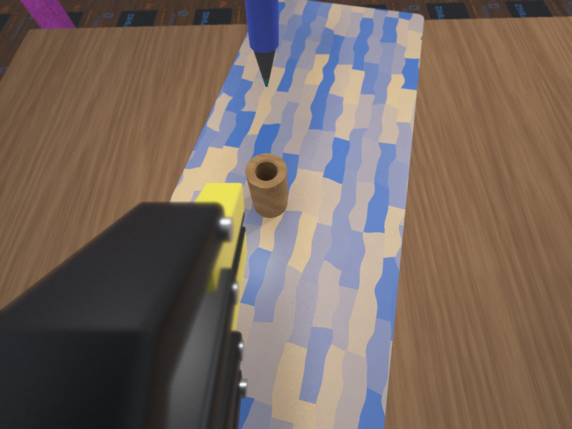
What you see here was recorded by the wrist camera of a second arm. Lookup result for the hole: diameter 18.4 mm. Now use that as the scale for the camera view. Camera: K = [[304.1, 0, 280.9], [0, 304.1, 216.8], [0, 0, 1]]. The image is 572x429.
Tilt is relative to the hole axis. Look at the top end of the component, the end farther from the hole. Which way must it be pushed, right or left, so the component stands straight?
Left

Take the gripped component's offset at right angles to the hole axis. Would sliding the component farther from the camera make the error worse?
Yes

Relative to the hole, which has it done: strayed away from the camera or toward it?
away

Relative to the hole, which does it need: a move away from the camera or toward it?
toward

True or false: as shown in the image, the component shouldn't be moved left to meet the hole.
False

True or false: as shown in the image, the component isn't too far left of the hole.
True

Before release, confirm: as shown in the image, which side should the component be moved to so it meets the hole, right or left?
Left

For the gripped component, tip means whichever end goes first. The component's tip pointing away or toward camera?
toward

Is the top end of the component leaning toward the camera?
No

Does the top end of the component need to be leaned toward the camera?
Yes
